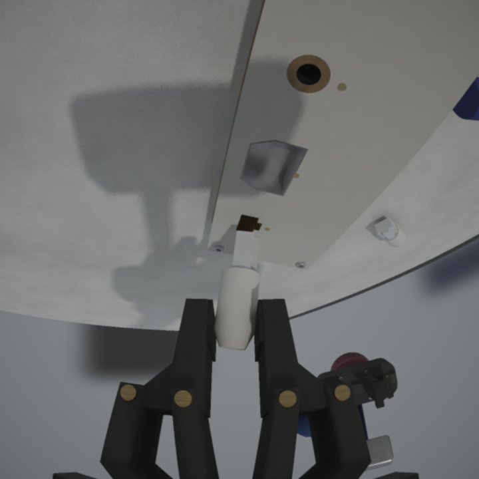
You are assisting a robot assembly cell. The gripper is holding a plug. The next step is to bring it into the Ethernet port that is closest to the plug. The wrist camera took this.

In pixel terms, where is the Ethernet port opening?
[247, 224]
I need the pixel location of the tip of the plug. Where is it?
[245, 238]
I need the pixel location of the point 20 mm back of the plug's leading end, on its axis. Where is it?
[239, 286]
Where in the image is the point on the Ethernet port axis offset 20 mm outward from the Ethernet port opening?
[241, 268]
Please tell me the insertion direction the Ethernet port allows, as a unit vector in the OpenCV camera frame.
[0.12, -0.86, 0.50]
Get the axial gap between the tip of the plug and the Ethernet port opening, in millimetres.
6.6 mm
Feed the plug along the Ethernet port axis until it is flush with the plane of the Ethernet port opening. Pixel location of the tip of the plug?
[247, 224]
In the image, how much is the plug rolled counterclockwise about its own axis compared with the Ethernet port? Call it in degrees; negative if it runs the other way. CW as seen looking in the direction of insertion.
10
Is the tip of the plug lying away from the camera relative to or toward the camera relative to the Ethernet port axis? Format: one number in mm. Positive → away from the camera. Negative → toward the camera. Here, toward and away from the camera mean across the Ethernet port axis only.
0.1
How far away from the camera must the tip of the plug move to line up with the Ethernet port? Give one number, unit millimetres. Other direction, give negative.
-0.1
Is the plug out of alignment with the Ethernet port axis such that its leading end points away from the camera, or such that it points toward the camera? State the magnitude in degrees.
Toward, 3°
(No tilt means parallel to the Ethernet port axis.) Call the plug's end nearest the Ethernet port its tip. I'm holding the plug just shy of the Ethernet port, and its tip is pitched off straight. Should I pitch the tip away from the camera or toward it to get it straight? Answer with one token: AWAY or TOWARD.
AWAY
